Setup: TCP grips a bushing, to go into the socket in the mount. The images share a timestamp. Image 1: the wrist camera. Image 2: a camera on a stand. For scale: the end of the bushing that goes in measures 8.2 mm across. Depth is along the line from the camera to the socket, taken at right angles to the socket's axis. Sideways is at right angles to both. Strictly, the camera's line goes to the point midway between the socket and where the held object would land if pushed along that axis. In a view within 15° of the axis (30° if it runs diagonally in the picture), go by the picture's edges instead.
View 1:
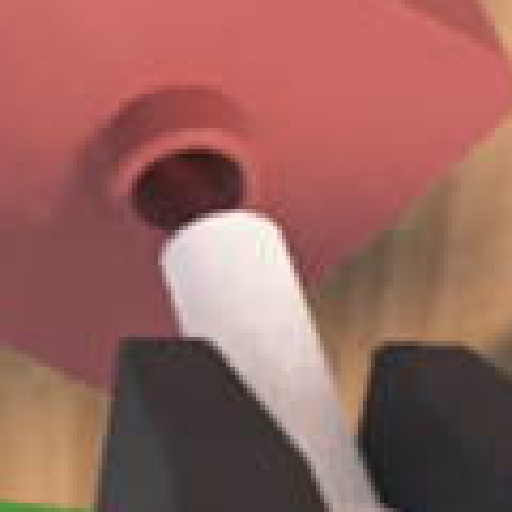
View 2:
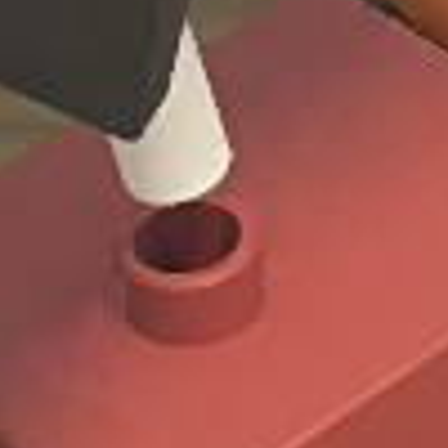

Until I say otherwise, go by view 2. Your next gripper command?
Swing the bushing's back end 8° right, pivoting on its tip. Shift the bushing 0.0011 m away from the camera. Then slide it straight in.

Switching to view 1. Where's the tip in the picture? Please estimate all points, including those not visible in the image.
(221, 252)

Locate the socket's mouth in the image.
(188, 191)

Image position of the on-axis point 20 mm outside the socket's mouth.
(239, 376)

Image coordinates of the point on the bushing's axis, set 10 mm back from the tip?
(256, 358)

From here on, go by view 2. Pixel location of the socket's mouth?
(186, 237)

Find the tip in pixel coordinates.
(177, 166)

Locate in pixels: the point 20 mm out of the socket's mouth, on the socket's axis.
(154, 26)

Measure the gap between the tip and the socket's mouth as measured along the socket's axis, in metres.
0.0077 m

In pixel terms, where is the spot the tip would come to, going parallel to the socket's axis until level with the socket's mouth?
(189, 246)

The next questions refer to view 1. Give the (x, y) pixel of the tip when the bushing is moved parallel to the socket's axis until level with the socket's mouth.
(202, 185)

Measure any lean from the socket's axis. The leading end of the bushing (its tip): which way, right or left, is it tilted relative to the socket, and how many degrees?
Left, 2°
